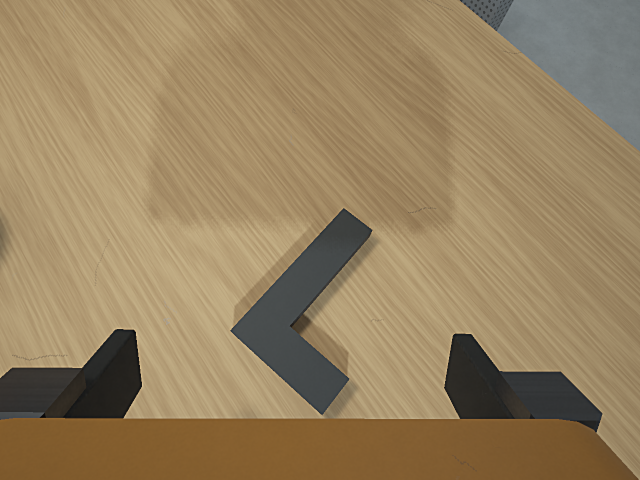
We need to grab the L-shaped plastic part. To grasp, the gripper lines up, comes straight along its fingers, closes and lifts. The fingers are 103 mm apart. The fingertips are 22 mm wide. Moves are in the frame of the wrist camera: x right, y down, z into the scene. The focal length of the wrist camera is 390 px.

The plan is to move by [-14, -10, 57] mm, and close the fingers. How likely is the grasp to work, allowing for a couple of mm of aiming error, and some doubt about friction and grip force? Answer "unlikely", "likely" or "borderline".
borderline
